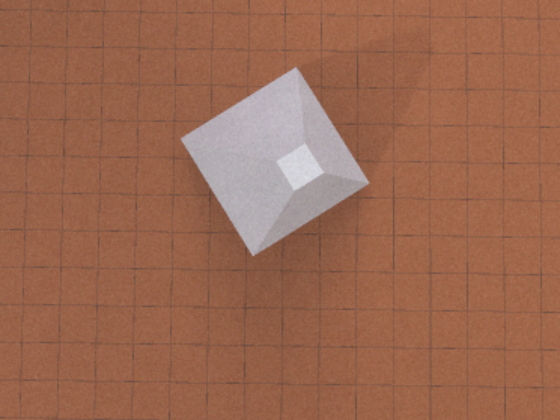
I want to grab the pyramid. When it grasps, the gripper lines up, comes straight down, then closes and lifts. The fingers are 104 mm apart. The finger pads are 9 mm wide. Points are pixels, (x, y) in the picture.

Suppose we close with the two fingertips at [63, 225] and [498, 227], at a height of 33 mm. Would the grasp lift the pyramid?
No
